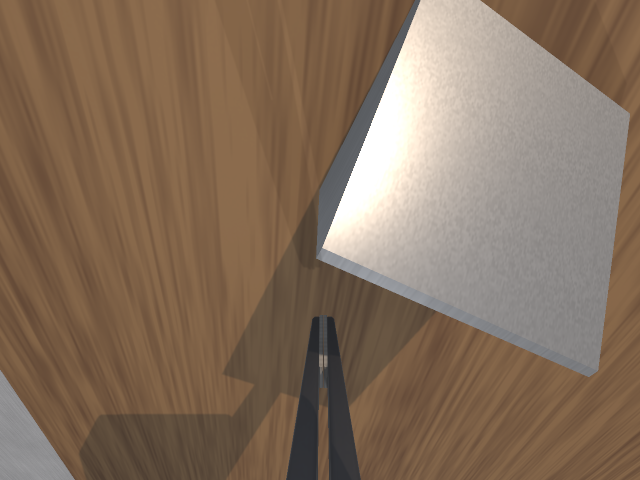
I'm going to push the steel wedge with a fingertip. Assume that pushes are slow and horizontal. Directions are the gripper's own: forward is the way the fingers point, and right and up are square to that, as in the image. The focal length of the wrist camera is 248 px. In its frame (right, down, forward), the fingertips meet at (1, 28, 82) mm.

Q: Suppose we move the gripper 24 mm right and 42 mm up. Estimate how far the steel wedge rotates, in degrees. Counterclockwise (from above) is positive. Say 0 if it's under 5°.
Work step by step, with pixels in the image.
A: The push goes from (323, 324) to (418, 204).
In the image, it goes mostly up.
The center of mass is at (465, 191). Projected to the push's height, it's at (456, 187).
The push's line passes left of the center of mass.
Pushing up, left of the center of mass, turns it clockwise.
Answer: -10

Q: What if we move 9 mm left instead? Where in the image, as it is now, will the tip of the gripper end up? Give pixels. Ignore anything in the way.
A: (296, 324)

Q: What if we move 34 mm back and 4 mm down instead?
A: (323, 456)

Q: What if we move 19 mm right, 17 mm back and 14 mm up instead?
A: (399, 333)

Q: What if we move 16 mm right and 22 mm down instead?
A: (367, 368)

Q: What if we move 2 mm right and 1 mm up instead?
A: (328, 323)
